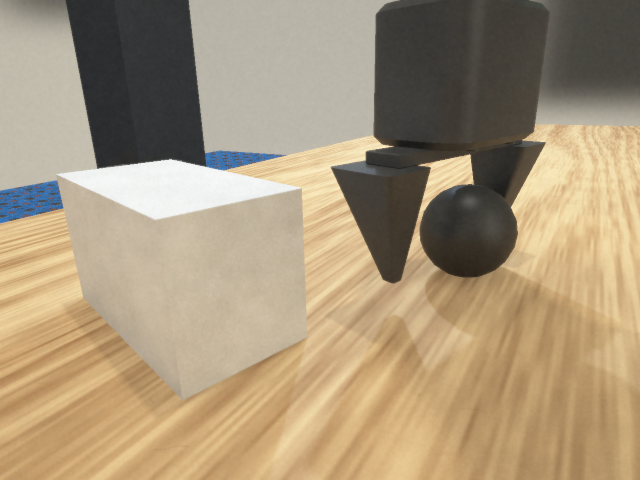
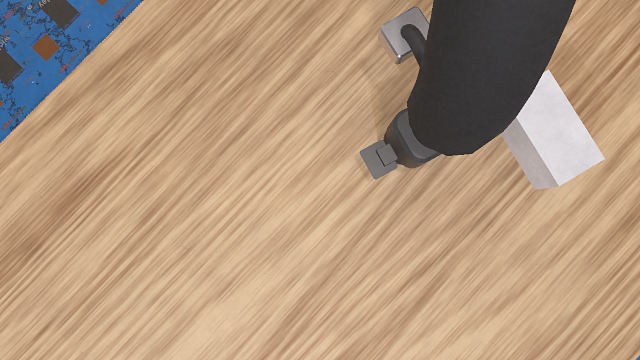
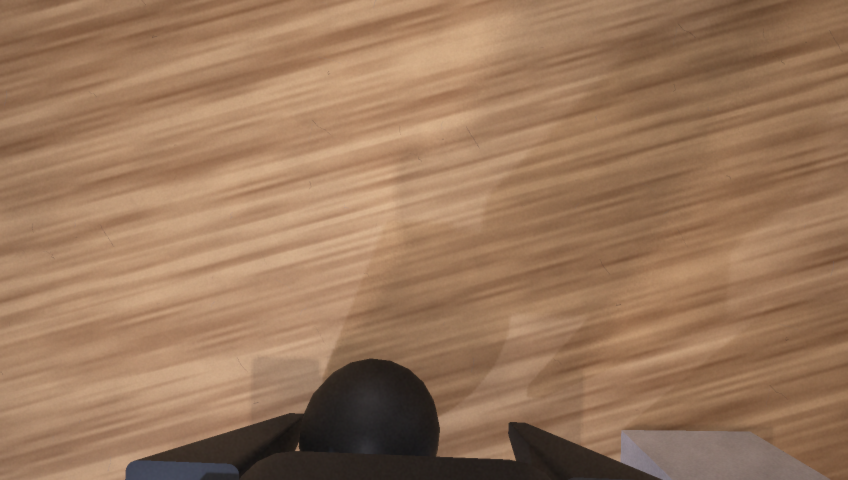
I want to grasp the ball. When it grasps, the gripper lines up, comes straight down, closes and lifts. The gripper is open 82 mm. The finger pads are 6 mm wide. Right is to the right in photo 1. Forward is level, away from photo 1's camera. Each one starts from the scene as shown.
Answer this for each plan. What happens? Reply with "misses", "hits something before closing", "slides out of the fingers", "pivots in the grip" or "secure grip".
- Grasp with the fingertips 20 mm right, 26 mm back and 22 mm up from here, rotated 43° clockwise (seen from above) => misses
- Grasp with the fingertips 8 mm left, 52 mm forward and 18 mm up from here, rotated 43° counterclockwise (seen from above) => hits something before closing
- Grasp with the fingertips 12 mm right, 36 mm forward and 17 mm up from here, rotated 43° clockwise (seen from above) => misses
